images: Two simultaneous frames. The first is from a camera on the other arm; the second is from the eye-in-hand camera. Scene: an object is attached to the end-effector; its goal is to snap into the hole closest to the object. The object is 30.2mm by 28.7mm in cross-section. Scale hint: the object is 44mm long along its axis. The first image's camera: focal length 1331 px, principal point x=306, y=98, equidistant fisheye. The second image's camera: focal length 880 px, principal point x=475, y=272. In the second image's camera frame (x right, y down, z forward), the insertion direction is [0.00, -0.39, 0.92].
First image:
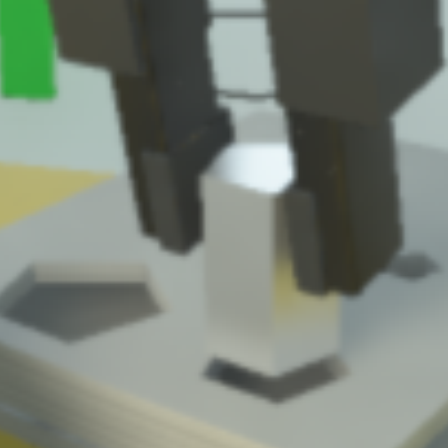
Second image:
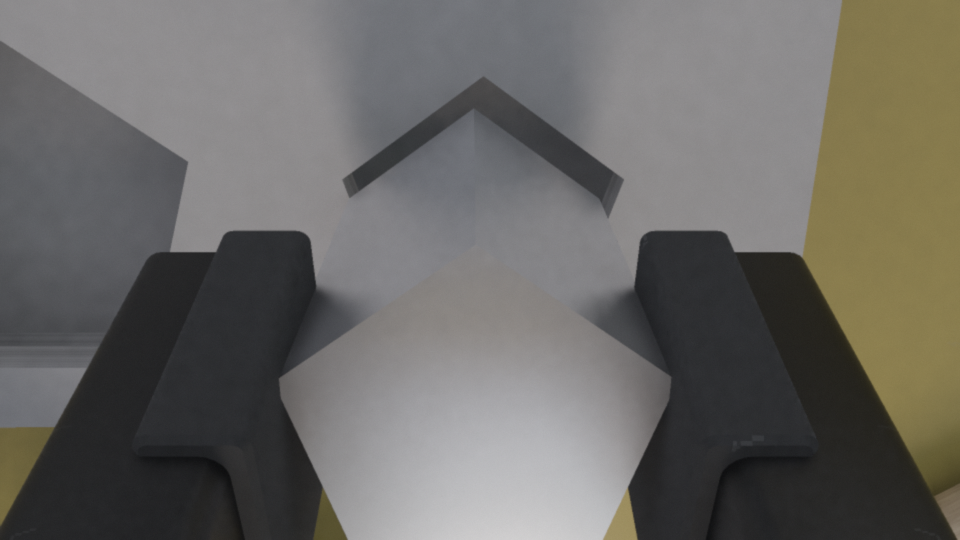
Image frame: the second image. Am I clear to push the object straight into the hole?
Yes. It's lined up and straight, so push it straight in.
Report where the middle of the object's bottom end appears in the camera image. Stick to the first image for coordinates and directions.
x=271, y=342
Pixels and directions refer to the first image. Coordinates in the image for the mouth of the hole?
x=276, y=363
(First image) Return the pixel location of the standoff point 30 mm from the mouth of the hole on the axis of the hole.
x=275, y=245
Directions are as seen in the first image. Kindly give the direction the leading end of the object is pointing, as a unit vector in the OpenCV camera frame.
[-0.01, 0.95, 0.31]
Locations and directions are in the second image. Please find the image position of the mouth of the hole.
x=483, y=222
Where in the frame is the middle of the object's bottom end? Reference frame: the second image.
x=473, y=237
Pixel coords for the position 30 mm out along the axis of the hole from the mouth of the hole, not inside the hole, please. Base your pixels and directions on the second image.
x=486, y=326
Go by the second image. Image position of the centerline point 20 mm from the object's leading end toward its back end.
x=474, y=306
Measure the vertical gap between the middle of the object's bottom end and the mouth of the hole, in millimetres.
5.2
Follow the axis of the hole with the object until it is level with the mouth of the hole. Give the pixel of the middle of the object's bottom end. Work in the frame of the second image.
x=473, y=222
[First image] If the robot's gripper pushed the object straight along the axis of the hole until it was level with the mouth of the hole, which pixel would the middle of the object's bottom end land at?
x=272, y=362
